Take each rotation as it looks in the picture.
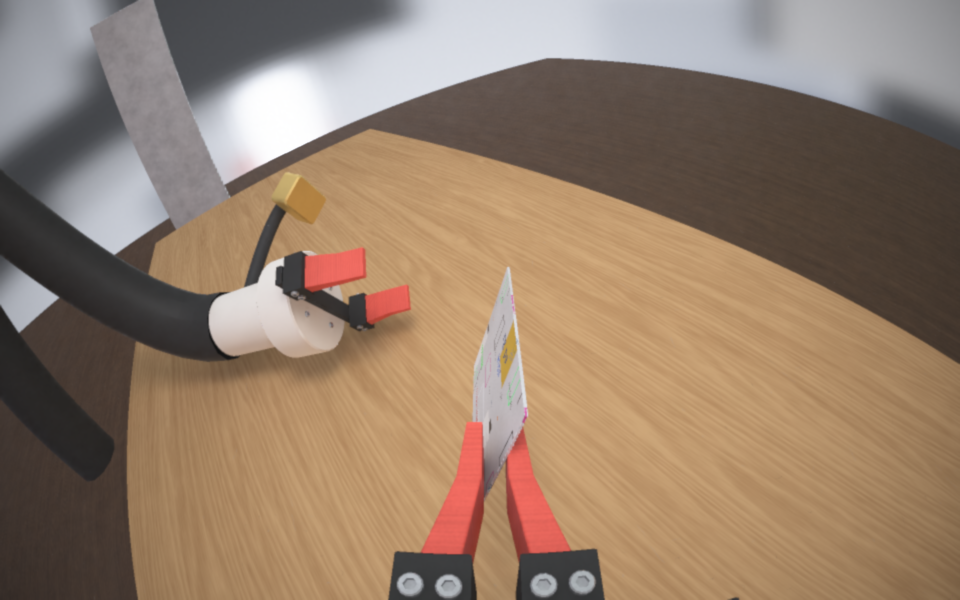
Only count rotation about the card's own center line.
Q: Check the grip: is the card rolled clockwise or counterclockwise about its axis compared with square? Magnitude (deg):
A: clockwise, 17°
